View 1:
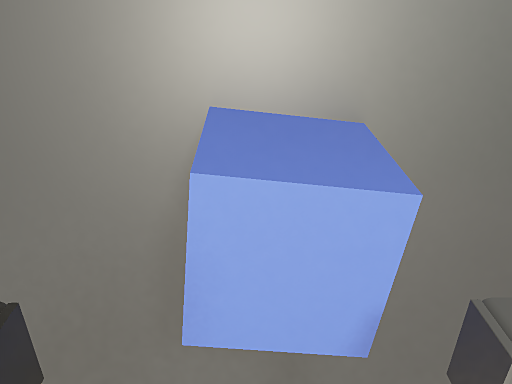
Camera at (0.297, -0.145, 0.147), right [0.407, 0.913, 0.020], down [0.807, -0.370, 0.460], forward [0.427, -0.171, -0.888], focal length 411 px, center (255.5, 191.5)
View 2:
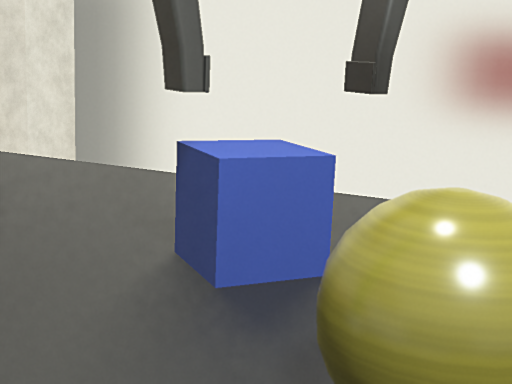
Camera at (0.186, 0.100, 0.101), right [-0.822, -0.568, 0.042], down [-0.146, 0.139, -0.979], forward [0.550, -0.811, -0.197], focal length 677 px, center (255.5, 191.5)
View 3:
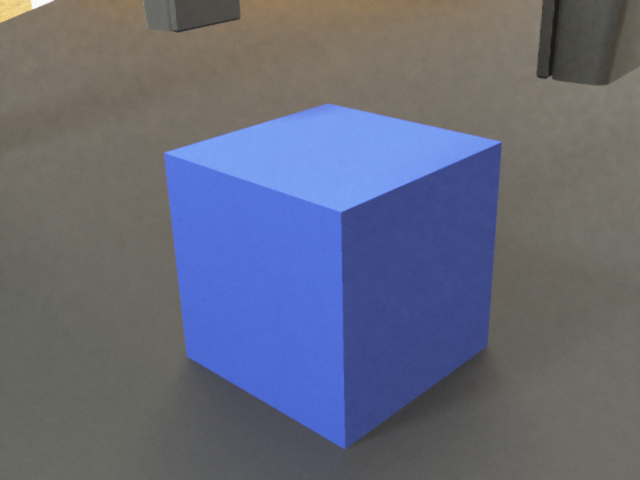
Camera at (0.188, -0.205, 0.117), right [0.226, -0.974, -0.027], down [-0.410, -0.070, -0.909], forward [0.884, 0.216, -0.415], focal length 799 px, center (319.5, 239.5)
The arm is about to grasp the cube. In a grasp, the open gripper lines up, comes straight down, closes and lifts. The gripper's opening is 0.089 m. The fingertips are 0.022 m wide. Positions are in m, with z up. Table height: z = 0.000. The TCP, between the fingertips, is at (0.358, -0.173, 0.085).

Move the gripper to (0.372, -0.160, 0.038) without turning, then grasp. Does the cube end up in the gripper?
Yes

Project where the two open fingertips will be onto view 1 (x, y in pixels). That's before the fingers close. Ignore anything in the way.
(162, 242) and (440, 241)

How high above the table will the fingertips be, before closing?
0.038 m

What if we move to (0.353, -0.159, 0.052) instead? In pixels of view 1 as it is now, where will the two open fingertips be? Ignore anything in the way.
(120, 217) and (451, 216)

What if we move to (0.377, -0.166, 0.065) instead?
(133, 320) and (462, 317)
